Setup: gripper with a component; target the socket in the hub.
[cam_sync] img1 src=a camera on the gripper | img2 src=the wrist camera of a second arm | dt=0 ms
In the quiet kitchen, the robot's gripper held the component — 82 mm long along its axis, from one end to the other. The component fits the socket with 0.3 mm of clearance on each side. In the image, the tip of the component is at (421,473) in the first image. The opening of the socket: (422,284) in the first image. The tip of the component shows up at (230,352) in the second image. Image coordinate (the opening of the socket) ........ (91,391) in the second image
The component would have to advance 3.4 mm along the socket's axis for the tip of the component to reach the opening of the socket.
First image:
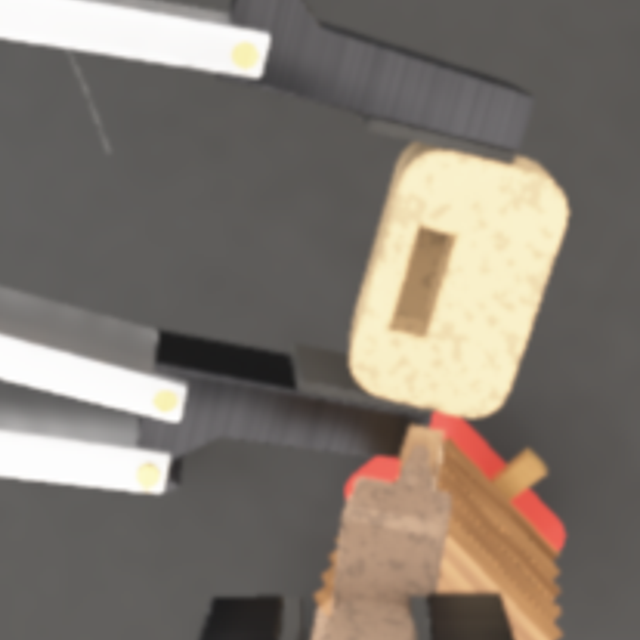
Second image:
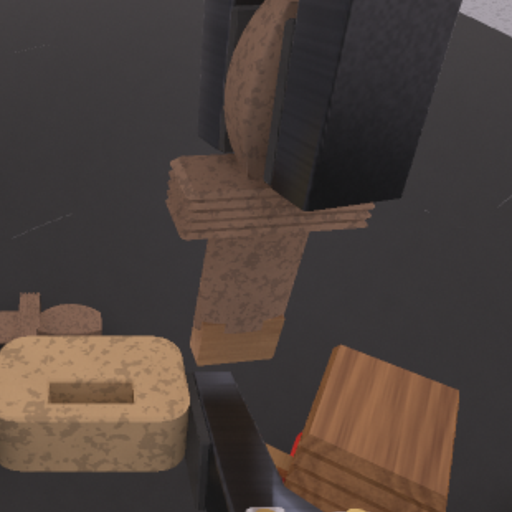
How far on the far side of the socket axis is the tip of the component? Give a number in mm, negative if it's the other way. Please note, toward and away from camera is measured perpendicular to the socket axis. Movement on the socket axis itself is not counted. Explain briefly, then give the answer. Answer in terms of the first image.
The first image: tip at (421,473), socket at (422,284)
The second image: tip at (230,352), socket at (91,391)
Let g be the gap along the axis, d the offset away from the first image's camera, and s the offset to the right in the first image
s ≈ -4.8 mm
In the first image it looks 33.4 mm out along the axis: 0.3 g + 0.95 d + 0.04 s = 33.4
In the second image it looks 8.1 mm out along the axis: 0.73 g + 0.26 d + 0.64 s = 8.1
Solving: g = 3.1 mm, d = 34.4 mm
Answer: +34.4

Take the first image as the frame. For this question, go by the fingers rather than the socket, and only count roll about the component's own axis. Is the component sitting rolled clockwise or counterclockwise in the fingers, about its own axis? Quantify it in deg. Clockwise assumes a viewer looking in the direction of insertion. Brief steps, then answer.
Across its tip, its midline runs from (405,470) to (437,476)
Square in the fingers, that would run from (405,472) to (437,474)
So it's rolled about 8° clockwise
Answer: Clockwise, 8 degrees

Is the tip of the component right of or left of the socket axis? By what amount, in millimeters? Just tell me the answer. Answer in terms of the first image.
Left, 4.8 mm

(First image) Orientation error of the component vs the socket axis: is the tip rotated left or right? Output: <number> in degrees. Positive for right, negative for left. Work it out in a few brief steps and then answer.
Tip at (421,473)
30 mm back along its center line: (398,559)
If it were straight, that would be at (431,563)
The difference has a component of 32.1 px left
At about 6.54 px/mm, that's 32.1 / 6.54 = 4.9 mm
Its back end leans asin(4.9 / 30) = 9° that way, so its tip points right
Answer: +9

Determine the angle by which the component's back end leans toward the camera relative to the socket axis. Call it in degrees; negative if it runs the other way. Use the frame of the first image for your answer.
+2

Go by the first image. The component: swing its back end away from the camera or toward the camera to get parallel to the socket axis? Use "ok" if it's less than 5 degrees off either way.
ok

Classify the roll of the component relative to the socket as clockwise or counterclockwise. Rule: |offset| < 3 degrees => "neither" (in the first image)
Counterclockwise

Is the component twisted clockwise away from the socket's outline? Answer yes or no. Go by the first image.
No

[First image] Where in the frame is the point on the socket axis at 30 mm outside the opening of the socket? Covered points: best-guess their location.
(433,344)

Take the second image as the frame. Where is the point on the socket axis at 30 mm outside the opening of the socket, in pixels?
(89,279)

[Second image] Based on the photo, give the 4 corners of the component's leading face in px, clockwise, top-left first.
(191,347), (261,340), (270,358), (197,366)

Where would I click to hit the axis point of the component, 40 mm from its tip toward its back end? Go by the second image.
(263,217)

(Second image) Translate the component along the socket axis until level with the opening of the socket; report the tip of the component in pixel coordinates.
(229,363)

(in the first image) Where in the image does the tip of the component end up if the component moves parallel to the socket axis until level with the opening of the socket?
(420,464)
